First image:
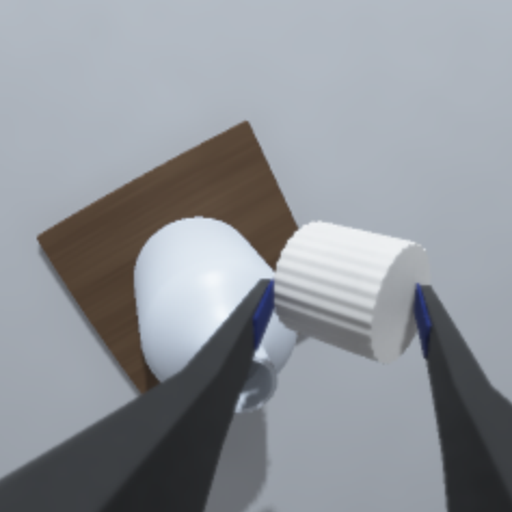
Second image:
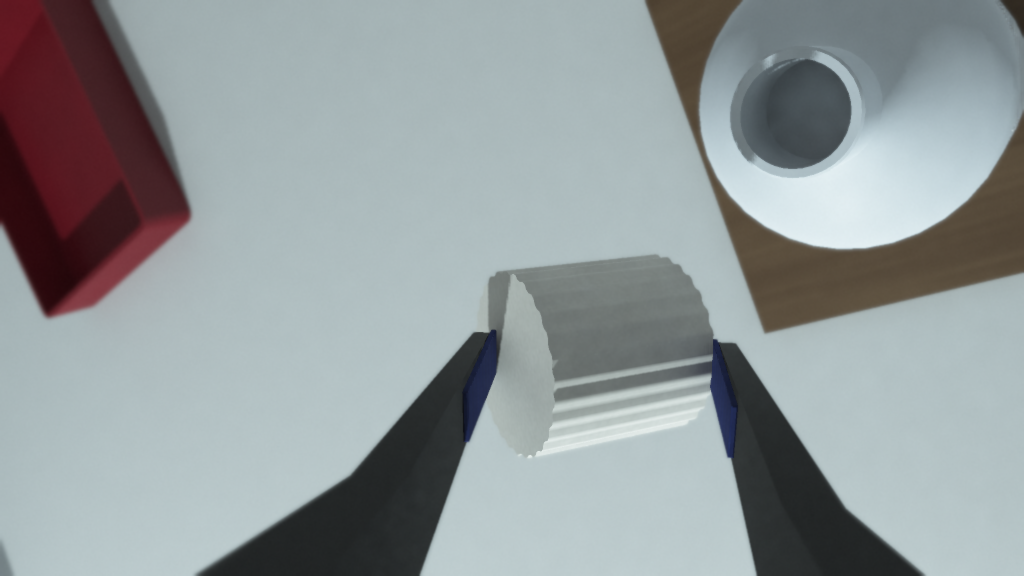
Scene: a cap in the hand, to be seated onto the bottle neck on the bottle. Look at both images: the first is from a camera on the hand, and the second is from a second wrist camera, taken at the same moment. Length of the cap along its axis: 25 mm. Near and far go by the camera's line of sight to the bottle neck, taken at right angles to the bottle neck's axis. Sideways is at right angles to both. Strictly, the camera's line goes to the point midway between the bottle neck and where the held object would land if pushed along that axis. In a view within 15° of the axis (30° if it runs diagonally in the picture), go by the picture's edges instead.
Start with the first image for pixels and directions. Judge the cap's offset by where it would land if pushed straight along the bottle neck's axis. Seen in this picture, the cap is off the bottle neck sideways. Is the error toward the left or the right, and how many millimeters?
Toward the right, 13.9 mm

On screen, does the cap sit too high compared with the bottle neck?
Yes

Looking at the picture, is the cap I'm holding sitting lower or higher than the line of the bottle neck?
higher

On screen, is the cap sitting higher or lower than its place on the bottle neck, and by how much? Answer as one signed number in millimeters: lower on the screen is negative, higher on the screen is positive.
+34.0 mm

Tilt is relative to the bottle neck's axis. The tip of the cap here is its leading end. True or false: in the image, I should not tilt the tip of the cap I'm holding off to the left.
True

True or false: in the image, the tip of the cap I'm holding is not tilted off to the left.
False
